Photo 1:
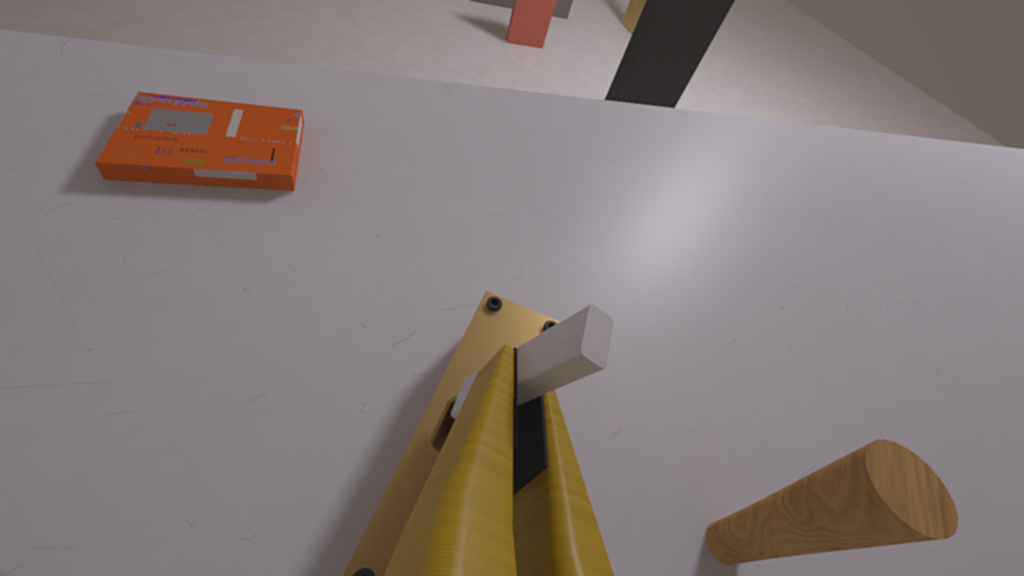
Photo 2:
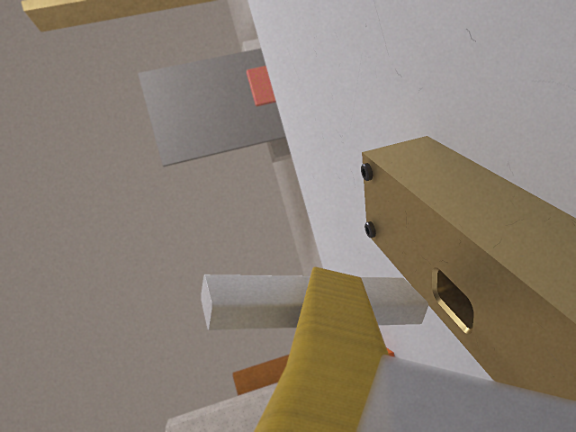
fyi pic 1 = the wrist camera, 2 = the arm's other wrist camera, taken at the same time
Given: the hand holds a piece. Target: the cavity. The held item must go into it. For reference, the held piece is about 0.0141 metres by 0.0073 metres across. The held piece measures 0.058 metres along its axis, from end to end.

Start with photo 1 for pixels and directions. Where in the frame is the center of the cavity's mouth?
[457, 425]
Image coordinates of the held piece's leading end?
[467, 400]
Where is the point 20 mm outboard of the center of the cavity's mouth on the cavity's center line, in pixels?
[468, 399]
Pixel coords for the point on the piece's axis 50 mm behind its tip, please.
[572, 348]
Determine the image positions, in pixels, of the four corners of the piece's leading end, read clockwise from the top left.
[465, 375], [484, 386], [469, 427], [449, 415]
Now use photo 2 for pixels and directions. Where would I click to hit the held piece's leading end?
[411, 300]
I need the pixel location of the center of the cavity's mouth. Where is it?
[451, 299]
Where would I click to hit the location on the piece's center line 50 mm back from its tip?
[240, 301]
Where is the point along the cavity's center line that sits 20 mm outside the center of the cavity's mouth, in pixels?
[385, 320]
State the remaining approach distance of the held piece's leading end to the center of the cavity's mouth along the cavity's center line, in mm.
9.7 mm
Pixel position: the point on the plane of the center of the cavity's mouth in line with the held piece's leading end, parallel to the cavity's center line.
[442, 290]
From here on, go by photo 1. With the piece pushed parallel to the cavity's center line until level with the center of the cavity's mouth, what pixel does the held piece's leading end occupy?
[462, 413]
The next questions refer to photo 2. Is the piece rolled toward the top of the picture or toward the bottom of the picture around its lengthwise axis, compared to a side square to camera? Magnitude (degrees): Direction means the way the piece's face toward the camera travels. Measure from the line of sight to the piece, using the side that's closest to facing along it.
down, 34°
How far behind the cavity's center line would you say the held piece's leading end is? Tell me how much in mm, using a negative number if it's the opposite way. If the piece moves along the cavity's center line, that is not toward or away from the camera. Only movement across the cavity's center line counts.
3.2
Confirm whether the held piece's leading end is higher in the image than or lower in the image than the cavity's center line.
higher
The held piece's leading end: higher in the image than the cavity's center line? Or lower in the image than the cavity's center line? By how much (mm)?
higher, 3.2 mm
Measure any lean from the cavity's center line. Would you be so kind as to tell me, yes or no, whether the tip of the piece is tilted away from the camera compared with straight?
Yes
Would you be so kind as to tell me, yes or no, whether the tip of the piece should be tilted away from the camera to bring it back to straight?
No
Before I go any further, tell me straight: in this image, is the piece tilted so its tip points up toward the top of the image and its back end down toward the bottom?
No
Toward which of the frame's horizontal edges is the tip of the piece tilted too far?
Toward the bottom edge
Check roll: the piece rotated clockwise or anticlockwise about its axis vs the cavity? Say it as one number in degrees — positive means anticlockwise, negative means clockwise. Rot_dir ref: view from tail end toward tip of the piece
3
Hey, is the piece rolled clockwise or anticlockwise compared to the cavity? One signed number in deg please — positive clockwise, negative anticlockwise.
-3
